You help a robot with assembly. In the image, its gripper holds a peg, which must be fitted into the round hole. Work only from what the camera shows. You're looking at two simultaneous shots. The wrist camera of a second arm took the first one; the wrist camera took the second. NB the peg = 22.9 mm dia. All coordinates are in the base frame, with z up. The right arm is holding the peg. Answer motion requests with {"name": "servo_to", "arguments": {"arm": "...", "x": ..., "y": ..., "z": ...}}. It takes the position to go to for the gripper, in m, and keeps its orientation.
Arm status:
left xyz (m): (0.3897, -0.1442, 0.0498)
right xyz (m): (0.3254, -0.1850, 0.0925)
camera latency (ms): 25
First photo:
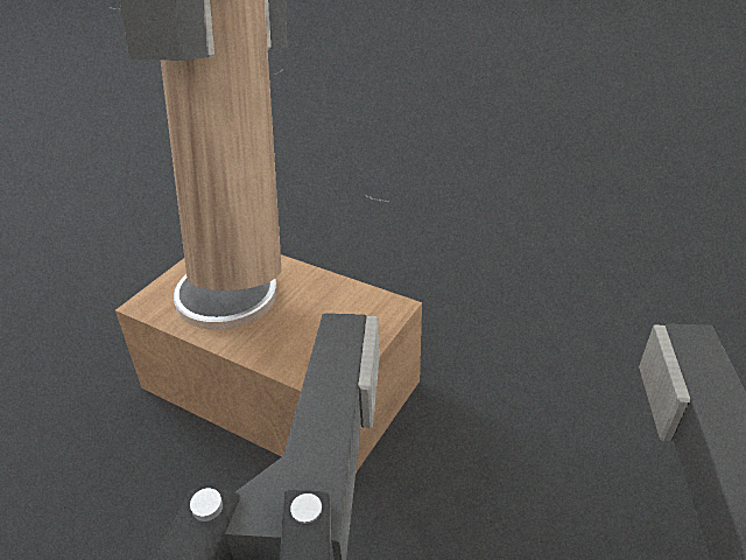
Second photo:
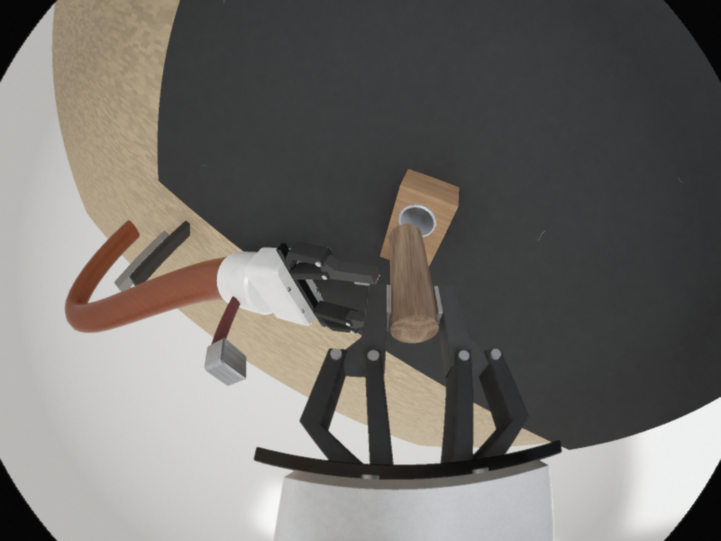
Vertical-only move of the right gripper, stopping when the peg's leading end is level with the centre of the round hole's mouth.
{"name": "servo_to", "arguments": {"arm": "right", "x": 0.3254, "y": -0.1850, "z": 0.0820}}

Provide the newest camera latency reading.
25 ms
